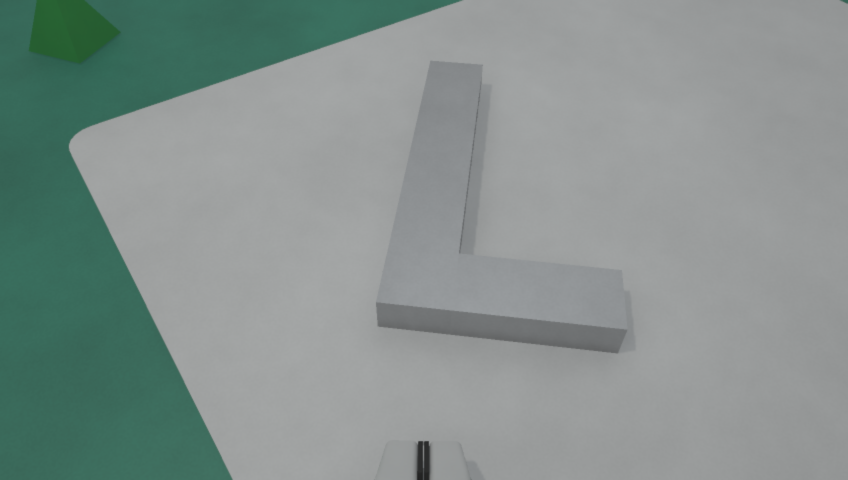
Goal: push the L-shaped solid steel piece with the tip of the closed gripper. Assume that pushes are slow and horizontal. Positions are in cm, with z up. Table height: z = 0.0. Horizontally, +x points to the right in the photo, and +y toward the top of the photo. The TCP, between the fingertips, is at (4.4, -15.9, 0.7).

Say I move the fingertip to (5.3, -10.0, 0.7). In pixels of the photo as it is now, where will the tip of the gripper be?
(451, 286)

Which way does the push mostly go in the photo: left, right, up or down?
up

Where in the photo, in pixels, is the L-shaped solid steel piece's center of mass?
(462, 206)

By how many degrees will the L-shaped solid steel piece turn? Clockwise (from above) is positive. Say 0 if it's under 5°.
0

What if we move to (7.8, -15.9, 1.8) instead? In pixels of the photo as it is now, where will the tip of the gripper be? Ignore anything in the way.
(564, 449)
